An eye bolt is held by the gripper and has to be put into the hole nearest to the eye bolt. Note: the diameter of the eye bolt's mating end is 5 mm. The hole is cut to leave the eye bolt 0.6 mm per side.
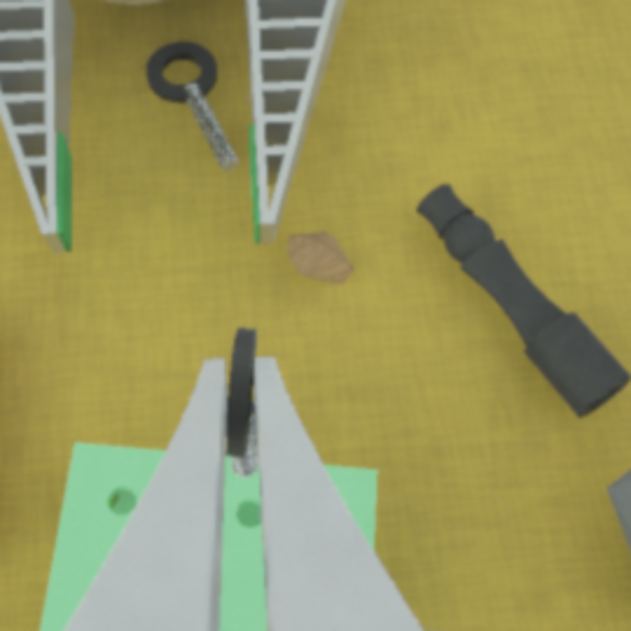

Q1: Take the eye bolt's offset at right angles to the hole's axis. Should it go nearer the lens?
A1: Yes
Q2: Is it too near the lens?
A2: No
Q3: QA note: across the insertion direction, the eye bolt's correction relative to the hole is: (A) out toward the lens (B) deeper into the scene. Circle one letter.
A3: A
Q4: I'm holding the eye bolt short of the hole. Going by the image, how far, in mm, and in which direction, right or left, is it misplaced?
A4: 0.8 mm, left
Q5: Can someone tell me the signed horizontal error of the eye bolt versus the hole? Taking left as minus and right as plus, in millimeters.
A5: -0.8 mm
